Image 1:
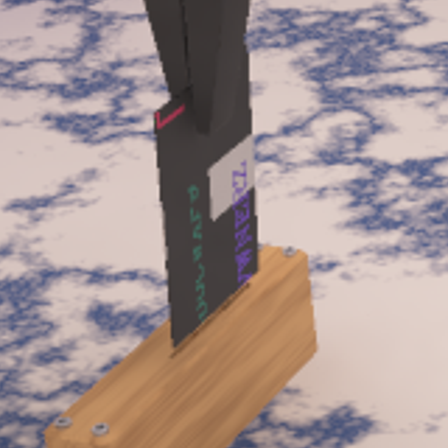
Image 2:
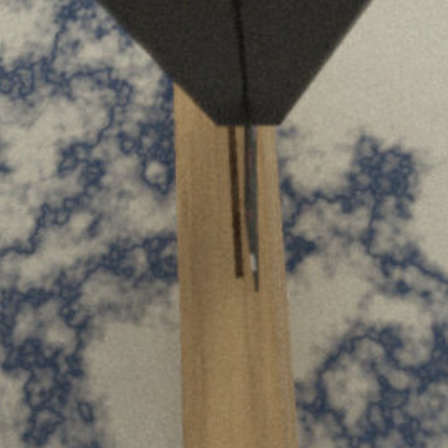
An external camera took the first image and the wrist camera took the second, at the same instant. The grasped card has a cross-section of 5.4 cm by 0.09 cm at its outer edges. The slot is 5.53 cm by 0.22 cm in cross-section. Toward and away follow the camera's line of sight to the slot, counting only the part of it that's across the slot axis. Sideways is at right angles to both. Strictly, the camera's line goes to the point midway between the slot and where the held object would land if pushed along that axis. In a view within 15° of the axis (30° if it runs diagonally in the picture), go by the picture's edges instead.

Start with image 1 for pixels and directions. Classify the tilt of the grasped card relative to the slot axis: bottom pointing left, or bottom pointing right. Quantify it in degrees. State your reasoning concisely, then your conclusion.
Bottom at (217, 308)
50 mm back along its center line: (208, 177)
If it were straight, that would be at (198, 171)
The difference has a component of 8.9 px right
At about 3.13 px/mm, that's 8.9 / 3.13 = 2.8 mm
Its back end leans asin(2.8 / 50) = 3° that way, so its bottom points left
Answer: left, 3 deg

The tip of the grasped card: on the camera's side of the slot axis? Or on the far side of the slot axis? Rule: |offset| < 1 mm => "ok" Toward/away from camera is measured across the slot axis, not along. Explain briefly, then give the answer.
Image 1: bottom at (217, 308), slot at (211, 319)
Image 2: bottom at (256, 185), slot at (234, 175)
Let g be the gap along the axis, d the offset away from image 1's camera, and s the offset to the right in image 1
s ≈ 2.4 mm
In image 1 it looks 3.3 mm out along the axis: 0.89 g + 0.46 d = 3.3
In image 2 it looks -4.8 mm out along the axis: 0.34 g + 0.93 d + 0.17 s = -4.8
Solving: g = 8.1 mm, d = -8.6 mm
Answer: camera's side

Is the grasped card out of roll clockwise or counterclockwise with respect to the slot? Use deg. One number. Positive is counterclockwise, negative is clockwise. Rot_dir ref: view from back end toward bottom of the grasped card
-3

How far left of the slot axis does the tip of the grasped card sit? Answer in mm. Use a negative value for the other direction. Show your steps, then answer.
Bottom at (217, 308), slot at (211, 319)
Gap along the axis ≈ 8.2 mm
Pushed straight in, it lands at (220, 330)
Its miss has a component of 7.2 px right
Scale that way ≈ 2.98 px/mm
Offset = 7.2 / 2.98 = 2.4 mm
Answer: -2.4

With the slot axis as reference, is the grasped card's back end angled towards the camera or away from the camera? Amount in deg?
towards, 6 deg
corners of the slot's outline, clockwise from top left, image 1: (167, 356), (246, 283), (252, 284), (173, 357)
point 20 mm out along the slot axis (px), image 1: (204, 266)
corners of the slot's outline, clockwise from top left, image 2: (225, 82), (232, 81), (243, 277), (235, 277)
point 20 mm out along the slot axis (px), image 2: (221, 150)
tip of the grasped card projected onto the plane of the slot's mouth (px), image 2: (260, 194)
